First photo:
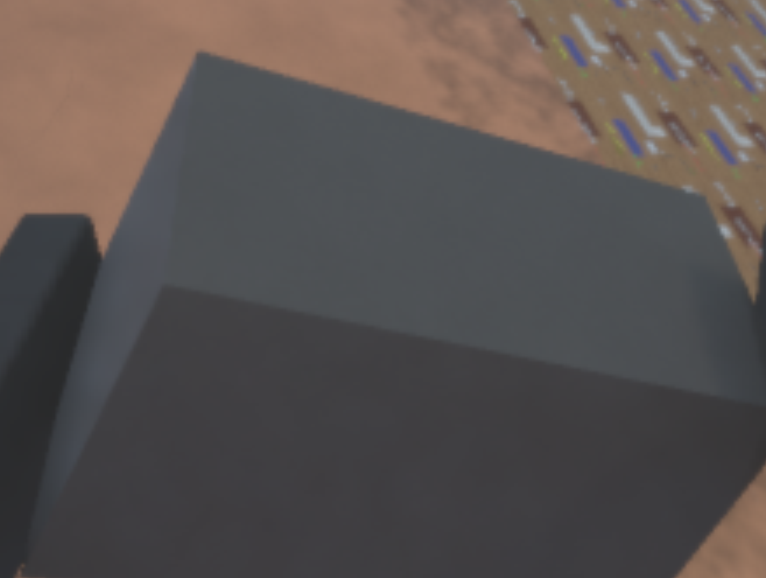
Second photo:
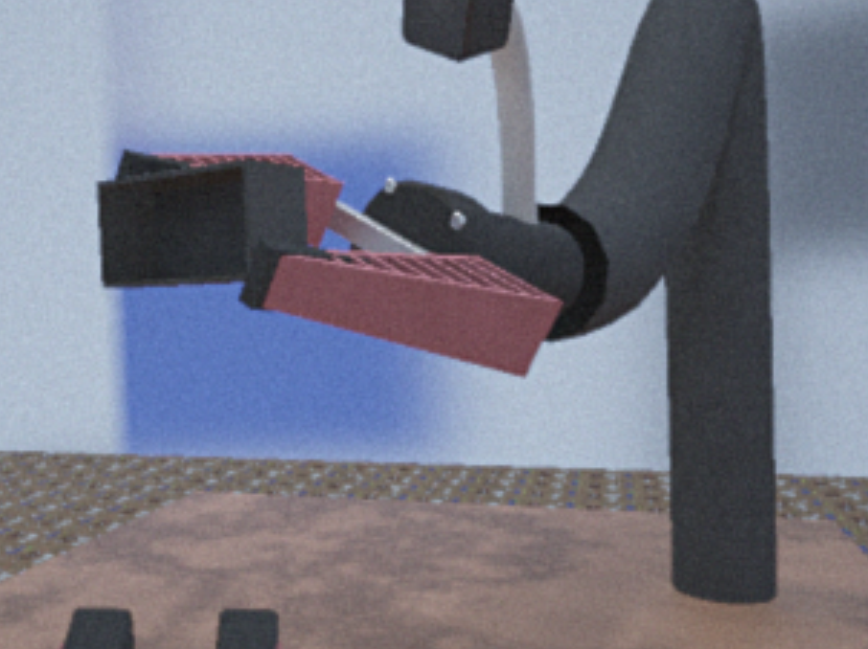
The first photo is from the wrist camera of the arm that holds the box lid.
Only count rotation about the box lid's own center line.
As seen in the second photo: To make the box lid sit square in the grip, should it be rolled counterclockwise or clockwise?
Clockwise
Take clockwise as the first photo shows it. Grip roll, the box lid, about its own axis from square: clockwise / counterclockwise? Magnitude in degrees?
Clockwise, 28 degrees
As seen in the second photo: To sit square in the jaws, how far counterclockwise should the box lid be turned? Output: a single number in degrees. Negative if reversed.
-28
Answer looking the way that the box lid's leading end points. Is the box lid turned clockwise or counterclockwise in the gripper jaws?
Clockwise
